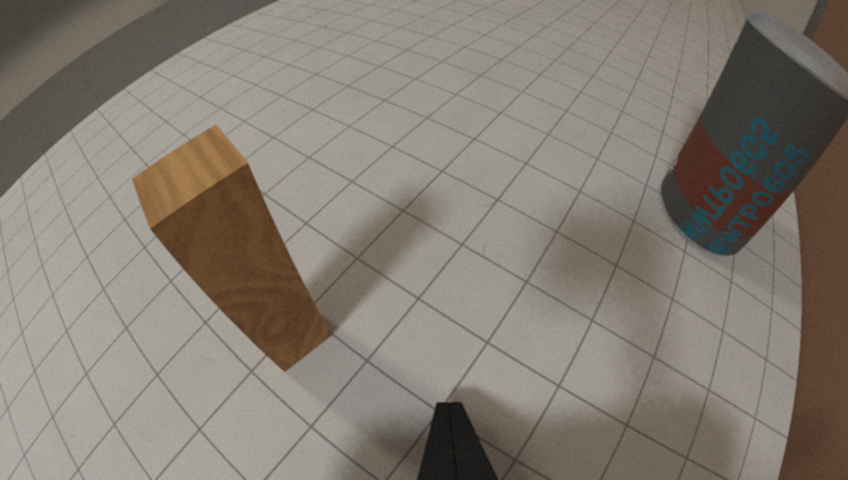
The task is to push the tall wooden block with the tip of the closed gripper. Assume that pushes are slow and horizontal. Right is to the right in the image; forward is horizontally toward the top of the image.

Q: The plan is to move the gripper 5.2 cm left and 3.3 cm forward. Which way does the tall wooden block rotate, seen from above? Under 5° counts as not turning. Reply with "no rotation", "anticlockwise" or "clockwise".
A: anticlockwise
